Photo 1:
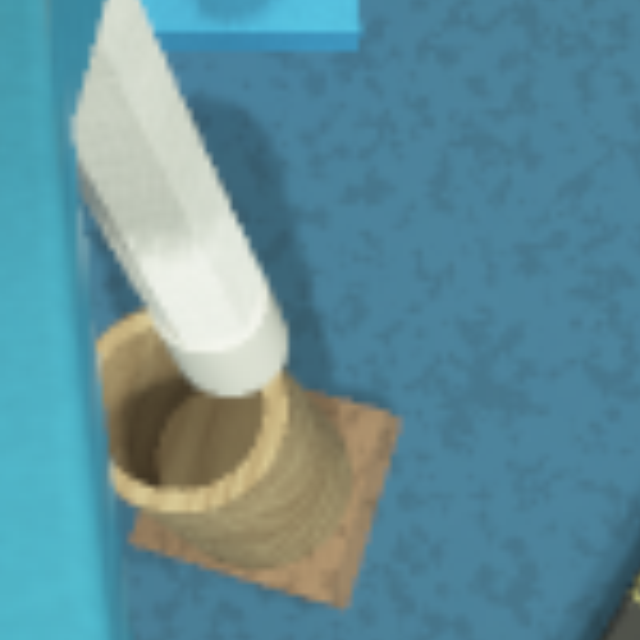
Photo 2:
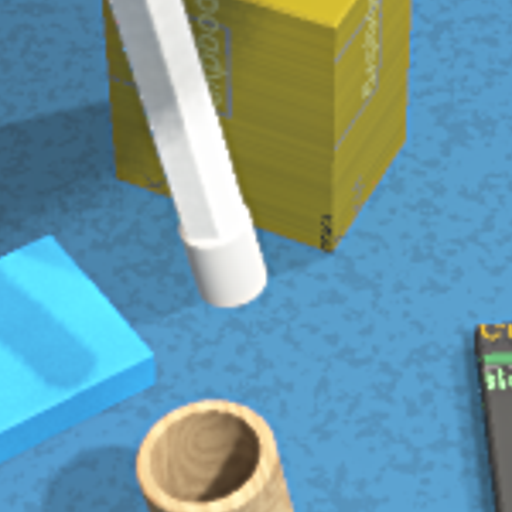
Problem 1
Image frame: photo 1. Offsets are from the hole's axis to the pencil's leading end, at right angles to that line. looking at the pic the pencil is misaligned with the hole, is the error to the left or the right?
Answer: to the right
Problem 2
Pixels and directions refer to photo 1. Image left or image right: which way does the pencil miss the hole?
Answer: Image right
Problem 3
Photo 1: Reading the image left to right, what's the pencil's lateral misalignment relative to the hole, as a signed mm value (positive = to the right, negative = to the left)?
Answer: +10.9 mm
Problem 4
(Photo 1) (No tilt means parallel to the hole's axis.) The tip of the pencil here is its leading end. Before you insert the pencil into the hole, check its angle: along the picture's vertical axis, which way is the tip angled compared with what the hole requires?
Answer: Down
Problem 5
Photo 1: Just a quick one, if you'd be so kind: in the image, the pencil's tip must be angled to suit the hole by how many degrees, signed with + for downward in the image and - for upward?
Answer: -6.7°
